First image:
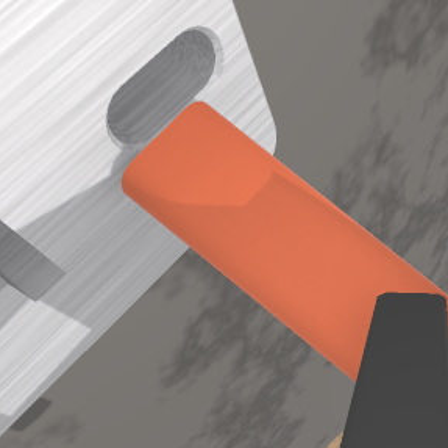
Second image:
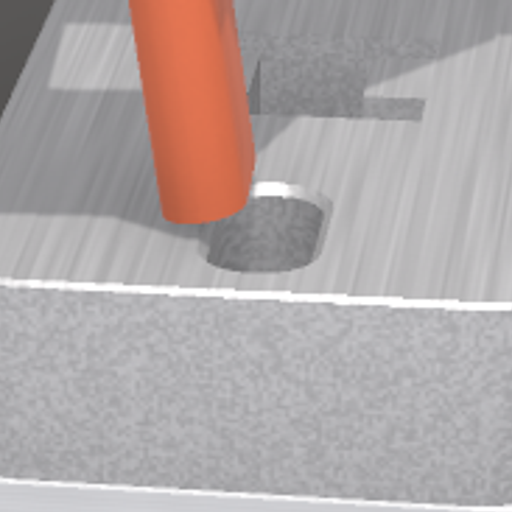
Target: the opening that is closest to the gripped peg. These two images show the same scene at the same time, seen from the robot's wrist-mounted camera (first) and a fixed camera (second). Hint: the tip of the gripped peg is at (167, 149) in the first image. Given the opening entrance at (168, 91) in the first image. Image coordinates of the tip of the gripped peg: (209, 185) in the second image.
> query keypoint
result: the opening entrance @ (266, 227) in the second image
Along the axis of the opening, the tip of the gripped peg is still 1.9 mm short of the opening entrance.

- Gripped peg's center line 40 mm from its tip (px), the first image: (353, 299)
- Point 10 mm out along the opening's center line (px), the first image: (212, 123)
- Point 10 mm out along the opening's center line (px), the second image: (268, 133)
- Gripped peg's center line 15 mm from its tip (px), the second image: (188, 46)
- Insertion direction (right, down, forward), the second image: [0.04, 0.86, 0.50]
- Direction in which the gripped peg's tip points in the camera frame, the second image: [0.20, 0.86, 0.47]
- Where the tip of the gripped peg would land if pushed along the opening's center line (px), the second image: (209, 203)
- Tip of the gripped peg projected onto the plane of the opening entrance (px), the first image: (159, 143)

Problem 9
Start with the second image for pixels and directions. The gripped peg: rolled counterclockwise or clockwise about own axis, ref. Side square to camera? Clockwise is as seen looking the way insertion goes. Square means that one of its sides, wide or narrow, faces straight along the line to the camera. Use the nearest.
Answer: Clockwise

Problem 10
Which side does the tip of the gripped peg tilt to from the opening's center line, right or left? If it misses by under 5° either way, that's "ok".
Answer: Right

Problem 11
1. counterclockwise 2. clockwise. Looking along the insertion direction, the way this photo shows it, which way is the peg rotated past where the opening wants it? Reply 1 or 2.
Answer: 1

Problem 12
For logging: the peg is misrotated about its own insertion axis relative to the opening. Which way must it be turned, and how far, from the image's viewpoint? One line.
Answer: clockwise 2 degrees

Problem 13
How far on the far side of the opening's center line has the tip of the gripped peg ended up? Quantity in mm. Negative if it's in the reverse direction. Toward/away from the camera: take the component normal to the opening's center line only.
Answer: 6.5
